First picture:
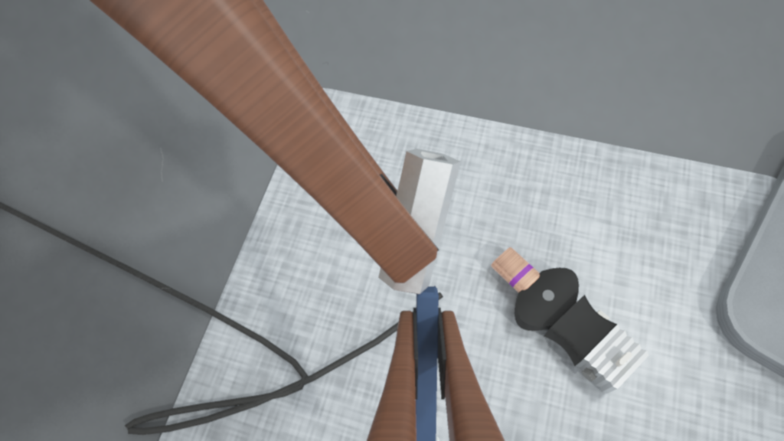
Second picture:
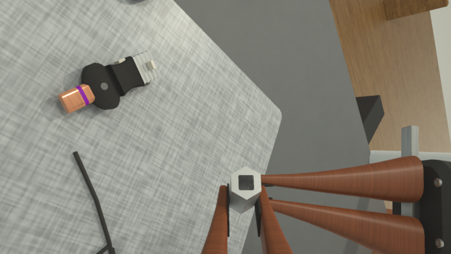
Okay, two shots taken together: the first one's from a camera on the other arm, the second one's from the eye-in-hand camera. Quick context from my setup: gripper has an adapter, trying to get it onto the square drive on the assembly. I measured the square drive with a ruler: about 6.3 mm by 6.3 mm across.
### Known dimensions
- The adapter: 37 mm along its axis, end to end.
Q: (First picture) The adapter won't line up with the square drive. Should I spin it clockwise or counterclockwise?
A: Spin it 7° clockwise.
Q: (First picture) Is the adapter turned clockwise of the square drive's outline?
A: No.
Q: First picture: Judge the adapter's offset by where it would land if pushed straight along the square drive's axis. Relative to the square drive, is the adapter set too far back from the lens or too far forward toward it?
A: Too far forward toward the lens, 3 mm.
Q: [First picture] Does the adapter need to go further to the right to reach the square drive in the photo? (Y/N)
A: Y
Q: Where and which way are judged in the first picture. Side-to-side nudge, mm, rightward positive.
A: 7 mm
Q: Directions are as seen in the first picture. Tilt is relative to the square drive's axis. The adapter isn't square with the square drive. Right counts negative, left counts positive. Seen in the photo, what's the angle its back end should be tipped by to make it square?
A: 12°
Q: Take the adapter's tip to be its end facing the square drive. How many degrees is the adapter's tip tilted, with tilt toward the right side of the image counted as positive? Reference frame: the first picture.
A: -12°
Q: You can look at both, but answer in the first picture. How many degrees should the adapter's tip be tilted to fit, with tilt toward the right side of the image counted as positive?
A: 12°
